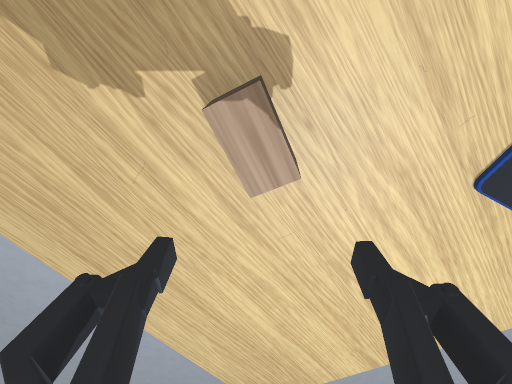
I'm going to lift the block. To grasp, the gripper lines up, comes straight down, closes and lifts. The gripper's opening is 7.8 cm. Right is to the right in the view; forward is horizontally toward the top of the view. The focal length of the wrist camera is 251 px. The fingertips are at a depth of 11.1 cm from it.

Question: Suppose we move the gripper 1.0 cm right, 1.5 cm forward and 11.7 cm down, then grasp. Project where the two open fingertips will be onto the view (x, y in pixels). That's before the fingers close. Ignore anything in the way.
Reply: (229, 136) and (325, 137)

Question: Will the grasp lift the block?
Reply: No
